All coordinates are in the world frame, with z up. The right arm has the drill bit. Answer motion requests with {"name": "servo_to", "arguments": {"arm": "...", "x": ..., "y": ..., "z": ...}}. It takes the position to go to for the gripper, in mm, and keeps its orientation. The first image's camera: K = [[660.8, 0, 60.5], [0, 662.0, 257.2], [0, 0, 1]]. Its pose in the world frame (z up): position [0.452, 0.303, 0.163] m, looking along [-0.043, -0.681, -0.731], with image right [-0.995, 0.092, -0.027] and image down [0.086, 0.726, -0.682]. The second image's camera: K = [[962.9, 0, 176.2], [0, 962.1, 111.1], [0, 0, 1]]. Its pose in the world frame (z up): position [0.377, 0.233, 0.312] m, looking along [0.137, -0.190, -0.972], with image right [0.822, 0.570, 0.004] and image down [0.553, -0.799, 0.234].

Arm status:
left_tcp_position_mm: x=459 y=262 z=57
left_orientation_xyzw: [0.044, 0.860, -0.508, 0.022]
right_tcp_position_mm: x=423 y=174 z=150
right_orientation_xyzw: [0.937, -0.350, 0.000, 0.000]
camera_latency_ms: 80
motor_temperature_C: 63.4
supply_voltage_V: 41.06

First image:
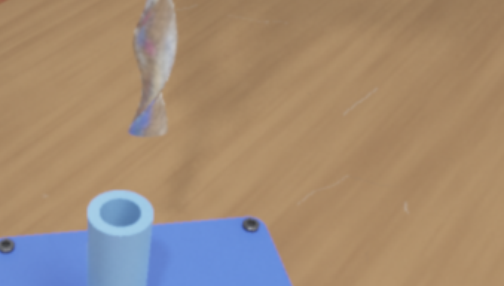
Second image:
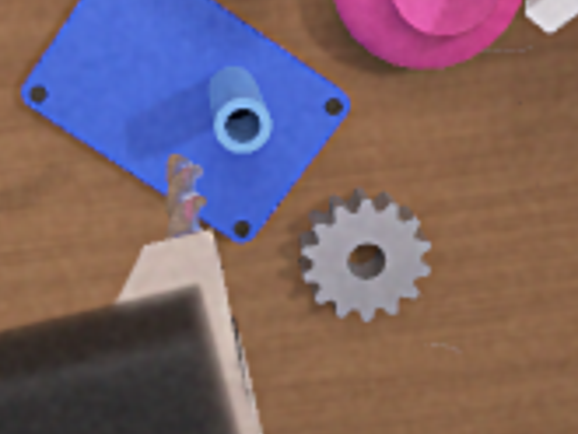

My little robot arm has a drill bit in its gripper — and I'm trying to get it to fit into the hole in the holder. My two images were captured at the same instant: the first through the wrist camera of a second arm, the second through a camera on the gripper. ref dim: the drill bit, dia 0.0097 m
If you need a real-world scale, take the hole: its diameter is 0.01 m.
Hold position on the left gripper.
{"name": "servo_to", "arguments": {"arm": "left", "x": 459, "y": 262, "z": 57}}
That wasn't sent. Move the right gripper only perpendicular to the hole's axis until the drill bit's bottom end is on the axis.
{"name": "servo_to", "arguments": {"arm": "right", "x": 432, "y": 190, "z": 150}}
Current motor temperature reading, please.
63.4 C
